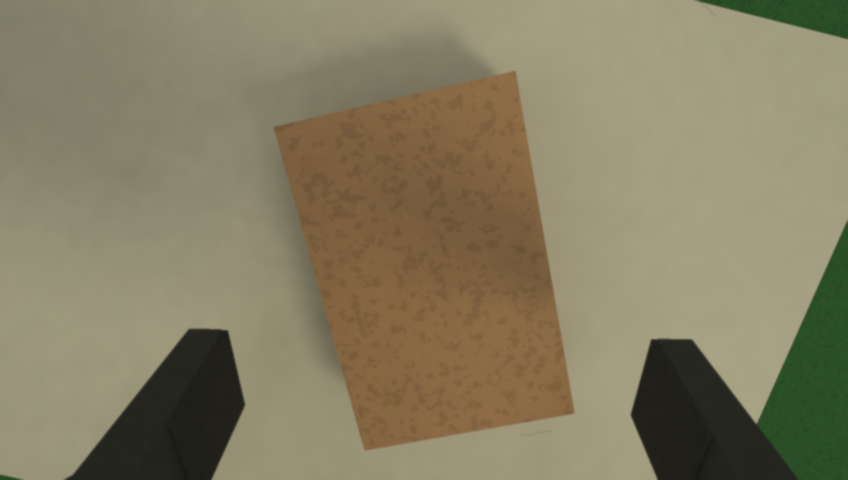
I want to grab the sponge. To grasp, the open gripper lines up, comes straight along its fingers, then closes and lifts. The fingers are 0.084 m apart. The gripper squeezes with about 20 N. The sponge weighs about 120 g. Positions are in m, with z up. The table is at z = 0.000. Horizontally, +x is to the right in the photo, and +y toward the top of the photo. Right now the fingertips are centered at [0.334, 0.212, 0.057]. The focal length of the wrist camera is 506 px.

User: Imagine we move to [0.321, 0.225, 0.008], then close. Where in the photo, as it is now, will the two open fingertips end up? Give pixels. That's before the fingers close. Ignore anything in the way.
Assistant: [256, 249] and [537, 254]

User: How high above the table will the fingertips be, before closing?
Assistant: 0.008 m

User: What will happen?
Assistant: A finger hits the sponge on the way in.
